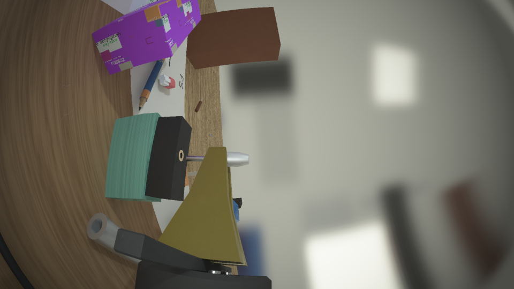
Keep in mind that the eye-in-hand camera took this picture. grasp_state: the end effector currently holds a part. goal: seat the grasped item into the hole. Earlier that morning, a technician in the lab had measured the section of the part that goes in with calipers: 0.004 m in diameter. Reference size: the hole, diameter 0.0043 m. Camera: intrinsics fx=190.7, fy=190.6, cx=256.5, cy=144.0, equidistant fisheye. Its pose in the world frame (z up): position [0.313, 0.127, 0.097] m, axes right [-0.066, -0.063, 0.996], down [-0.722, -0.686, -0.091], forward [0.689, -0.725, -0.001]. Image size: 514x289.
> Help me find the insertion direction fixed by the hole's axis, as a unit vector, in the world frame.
[0.10, 0.04, -0.99]
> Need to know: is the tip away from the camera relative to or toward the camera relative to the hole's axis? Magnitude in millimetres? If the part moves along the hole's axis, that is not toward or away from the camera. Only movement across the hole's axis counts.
Toward, 1.3 mm
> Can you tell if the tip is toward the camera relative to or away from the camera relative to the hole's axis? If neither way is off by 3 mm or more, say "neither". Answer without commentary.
neither
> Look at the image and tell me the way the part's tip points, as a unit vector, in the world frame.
[0.09, 0.04, -0.99]
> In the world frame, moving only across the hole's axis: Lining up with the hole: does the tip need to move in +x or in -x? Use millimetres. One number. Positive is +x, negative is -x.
2.3
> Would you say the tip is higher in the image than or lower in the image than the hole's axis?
Lower
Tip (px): (186, 158)
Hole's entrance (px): (181, 155)
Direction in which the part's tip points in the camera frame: [-1.00, 0.00, 0.03]
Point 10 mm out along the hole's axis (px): (194, 155)
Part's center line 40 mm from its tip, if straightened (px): (242, 159)
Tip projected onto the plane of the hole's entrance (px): (180, 158)
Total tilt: 0 deg
